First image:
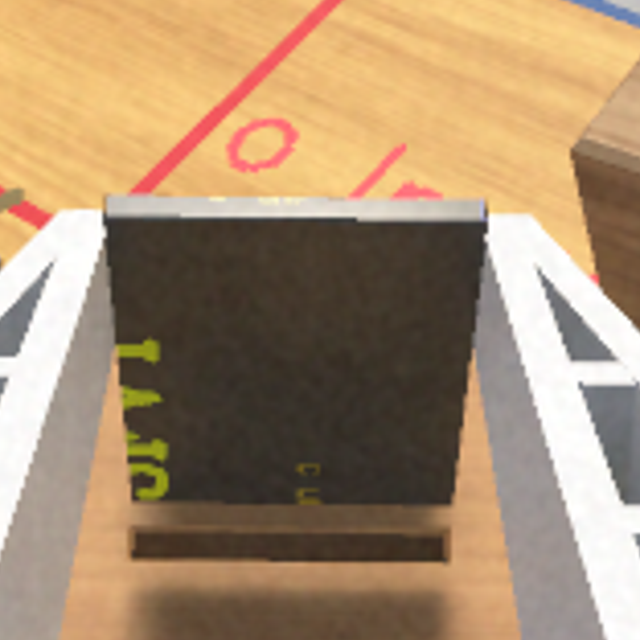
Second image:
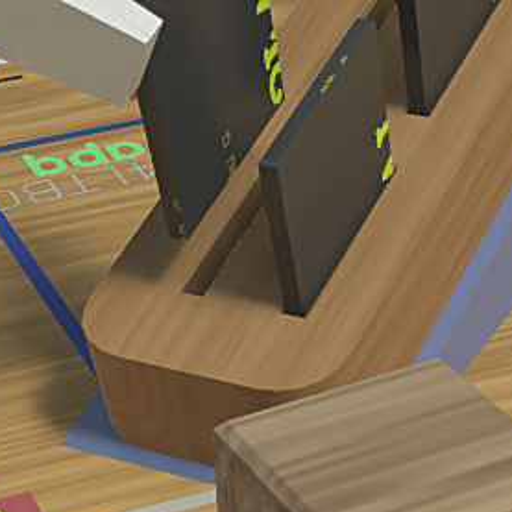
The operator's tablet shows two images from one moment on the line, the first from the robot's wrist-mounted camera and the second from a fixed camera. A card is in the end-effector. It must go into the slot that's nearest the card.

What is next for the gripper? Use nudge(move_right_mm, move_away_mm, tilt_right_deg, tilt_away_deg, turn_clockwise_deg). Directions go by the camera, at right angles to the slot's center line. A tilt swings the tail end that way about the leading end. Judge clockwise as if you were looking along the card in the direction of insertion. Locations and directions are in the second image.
nudge(0.1, 0.2, 0, 0, 0)
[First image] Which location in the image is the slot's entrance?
x=289, y=544
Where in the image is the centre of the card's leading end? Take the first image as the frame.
x=292, y=494
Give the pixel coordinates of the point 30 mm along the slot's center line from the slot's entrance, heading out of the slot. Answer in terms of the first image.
x=291, y=299
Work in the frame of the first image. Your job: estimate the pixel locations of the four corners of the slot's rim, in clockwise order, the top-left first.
x=133, y=528, x=445, y=532, x=446, y=560, x=131, y=556
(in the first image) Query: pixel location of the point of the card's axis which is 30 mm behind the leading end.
x=295, y=228
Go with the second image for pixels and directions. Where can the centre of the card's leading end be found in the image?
x=229, y=167
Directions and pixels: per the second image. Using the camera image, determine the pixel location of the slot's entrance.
x=240, y=217
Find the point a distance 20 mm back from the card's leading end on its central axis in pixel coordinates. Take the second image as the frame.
x=197, y=7
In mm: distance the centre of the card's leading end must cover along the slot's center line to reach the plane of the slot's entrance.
7.0 mm
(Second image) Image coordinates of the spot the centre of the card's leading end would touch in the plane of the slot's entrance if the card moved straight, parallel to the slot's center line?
x=239, y=218
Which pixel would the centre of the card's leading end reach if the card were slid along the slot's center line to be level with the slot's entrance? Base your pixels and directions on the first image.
x=292, y=544
